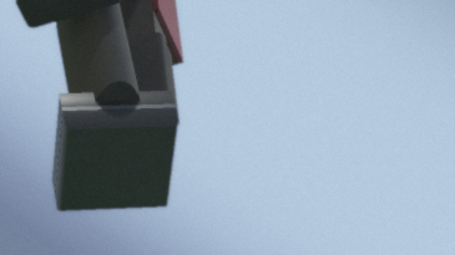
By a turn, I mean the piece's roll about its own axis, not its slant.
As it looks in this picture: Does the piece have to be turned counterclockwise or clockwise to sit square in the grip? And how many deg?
Counterclockwise, 24.2°

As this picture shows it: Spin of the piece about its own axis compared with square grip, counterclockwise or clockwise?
Clockwise

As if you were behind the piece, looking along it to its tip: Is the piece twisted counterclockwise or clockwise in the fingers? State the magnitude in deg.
Counterclockwise, 24.2°

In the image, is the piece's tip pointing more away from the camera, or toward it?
Toward
